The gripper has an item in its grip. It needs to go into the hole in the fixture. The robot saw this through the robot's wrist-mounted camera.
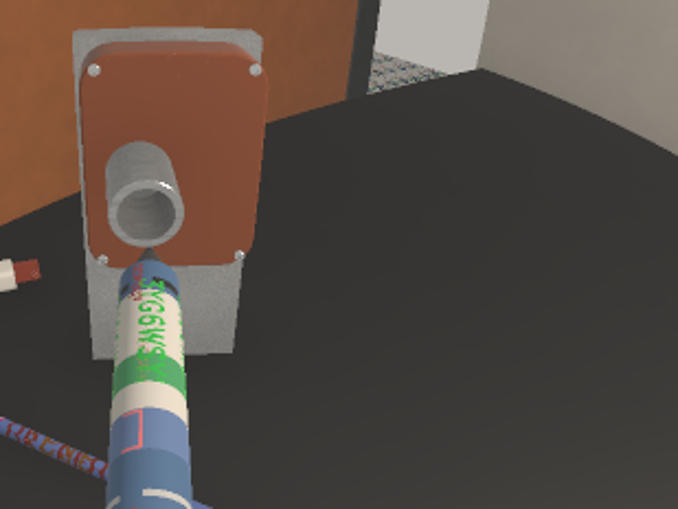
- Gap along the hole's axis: 14.4 mm
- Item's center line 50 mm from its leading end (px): [149, 354]
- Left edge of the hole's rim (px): [117, 219]
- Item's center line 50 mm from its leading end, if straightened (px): [165, 352]
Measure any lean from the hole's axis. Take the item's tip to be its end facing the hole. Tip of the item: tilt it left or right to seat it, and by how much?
Left by 4°
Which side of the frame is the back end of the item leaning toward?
Left
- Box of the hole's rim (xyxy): [116, 188, 175, 240]
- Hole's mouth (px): [146, 215]
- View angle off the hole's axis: 27 degrees
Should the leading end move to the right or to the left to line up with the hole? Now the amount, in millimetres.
Right, 0.8 mm
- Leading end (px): [149, 249]
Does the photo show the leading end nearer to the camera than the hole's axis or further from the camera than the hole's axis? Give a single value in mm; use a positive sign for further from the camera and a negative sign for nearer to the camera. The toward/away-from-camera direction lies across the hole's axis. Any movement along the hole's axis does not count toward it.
4.3
